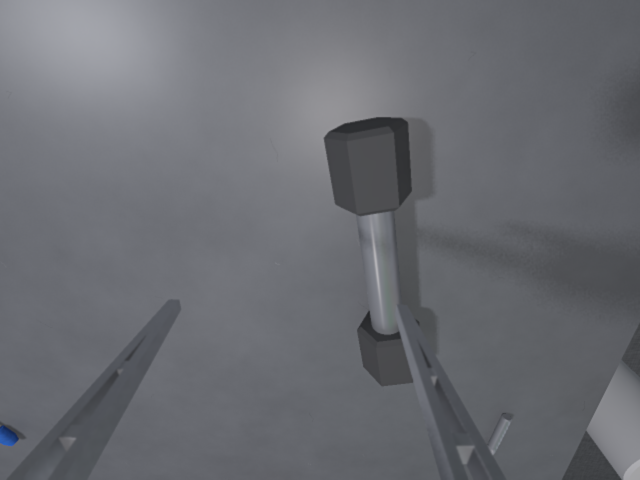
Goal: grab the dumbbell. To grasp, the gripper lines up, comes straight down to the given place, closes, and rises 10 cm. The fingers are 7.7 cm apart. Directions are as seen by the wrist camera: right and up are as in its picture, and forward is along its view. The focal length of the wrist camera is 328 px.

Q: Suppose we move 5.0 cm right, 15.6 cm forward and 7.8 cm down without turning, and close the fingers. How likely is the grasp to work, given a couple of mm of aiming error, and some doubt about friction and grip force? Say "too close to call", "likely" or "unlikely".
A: unlikely

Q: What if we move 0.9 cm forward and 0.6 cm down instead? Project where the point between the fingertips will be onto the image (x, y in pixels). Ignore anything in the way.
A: [290, 318]

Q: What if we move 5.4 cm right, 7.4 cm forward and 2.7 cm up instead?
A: [393, 234]

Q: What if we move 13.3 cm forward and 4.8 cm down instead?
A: [305, 333]

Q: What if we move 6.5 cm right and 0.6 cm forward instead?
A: [462, 303]
